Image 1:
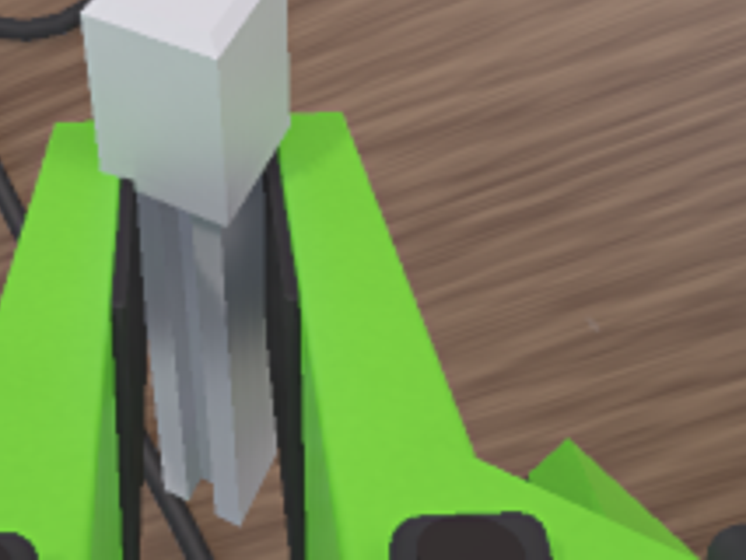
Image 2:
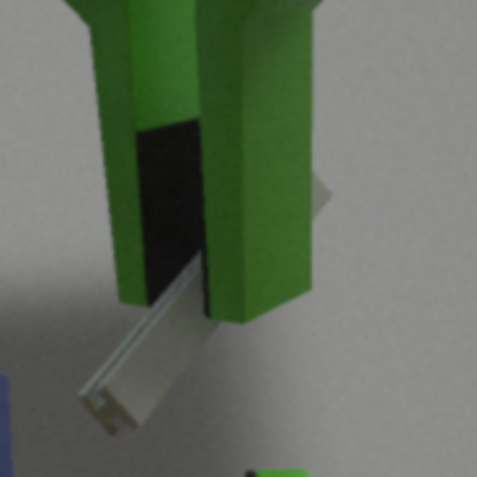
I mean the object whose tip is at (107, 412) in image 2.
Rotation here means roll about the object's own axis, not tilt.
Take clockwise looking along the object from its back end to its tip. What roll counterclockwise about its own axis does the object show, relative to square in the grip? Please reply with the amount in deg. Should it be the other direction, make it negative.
-29.5
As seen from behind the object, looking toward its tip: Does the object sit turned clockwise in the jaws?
yes
